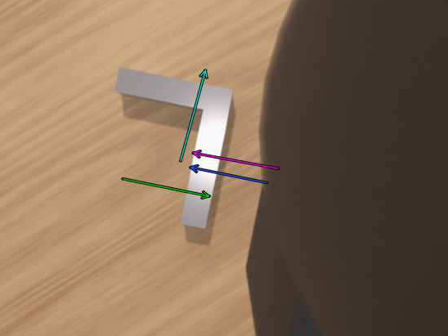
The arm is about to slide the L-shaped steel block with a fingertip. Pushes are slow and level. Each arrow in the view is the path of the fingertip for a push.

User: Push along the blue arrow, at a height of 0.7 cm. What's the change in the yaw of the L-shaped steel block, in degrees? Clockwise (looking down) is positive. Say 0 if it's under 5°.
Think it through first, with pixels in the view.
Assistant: The push goes from (267, 182) to (190, 167).
In the view, it goes mostly left.
The center of mass is at (190, 130).
The push's line passes below the center of mass.
Pushing left, below the center of mass, turns it clockwise.
Answer: 15
